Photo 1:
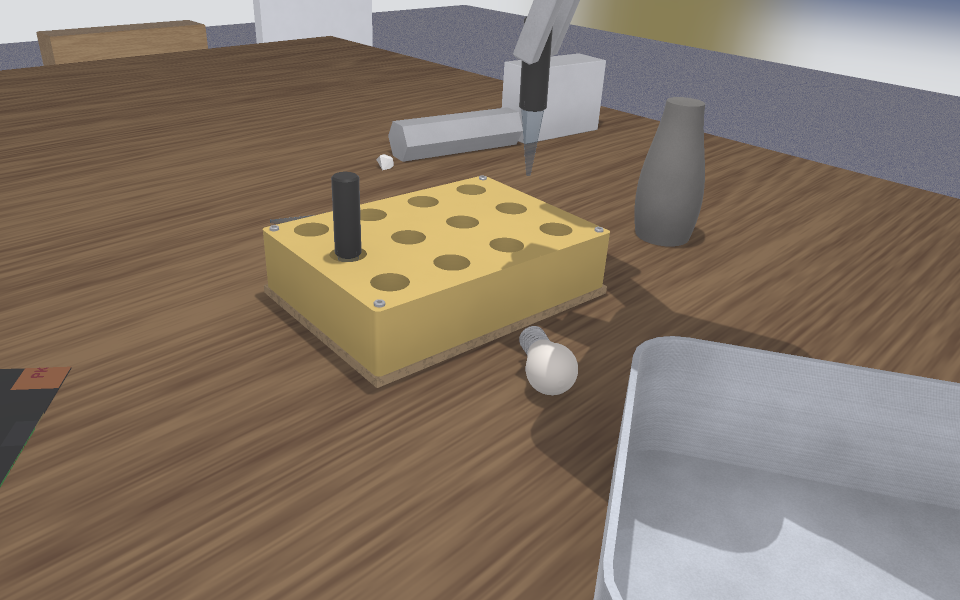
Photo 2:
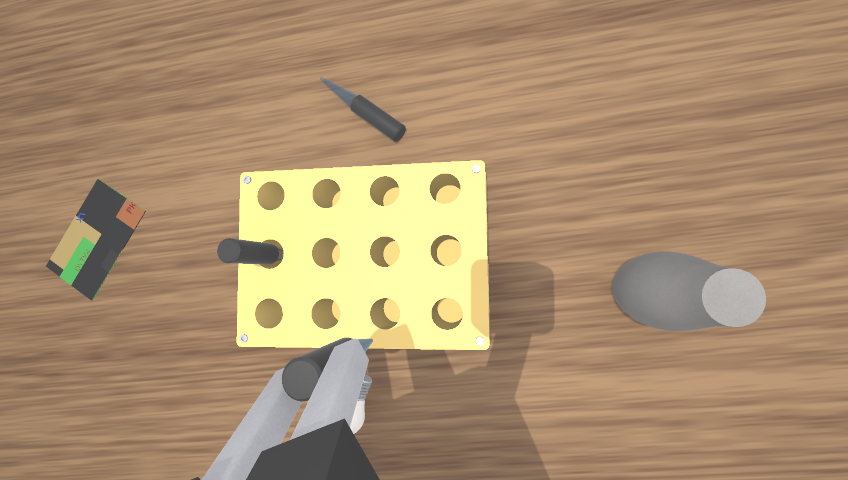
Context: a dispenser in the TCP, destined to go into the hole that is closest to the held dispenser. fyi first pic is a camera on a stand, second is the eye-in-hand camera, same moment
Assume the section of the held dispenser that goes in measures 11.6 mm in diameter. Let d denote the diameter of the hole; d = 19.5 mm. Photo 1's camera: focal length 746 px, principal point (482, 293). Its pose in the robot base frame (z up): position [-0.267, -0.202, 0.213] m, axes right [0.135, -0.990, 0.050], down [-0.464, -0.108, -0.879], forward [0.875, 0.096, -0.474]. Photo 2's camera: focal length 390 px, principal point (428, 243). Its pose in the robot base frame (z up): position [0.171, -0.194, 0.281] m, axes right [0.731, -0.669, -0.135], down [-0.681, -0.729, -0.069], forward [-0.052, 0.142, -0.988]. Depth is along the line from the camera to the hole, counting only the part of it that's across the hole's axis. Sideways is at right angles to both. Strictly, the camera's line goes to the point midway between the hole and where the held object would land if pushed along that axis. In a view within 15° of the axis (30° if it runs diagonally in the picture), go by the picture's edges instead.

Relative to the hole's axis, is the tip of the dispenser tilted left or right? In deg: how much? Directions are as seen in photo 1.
Right, 1°
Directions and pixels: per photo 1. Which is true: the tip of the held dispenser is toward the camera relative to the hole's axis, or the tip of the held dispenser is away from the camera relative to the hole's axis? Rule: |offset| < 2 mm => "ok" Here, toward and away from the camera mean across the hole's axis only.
Toward
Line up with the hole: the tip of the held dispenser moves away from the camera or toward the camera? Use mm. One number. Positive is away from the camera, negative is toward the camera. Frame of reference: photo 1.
4
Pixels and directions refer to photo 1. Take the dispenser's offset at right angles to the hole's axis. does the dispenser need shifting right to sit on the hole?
no
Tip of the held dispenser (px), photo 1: (528, 175)
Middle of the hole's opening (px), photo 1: (506, 244)
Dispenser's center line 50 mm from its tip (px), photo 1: (534, 77)
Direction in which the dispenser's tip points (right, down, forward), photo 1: [-0.04, 0.88, 0.47]
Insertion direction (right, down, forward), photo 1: [-0.05, 0.88, 0.47]
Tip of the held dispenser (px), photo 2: (370, 340)
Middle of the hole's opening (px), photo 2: (385, 313)
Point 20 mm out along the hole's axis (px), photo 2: (376, 317)
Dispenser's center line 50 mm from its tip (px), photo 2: (334, 361)
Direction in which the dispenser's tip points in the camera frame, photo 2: [0.14, 0.09, 0.99]
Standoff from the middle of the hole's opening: 43 mm
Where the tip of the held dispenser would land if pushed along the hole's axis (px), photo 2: (390, 328)
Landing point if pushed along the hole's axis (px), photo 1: (522, 249)
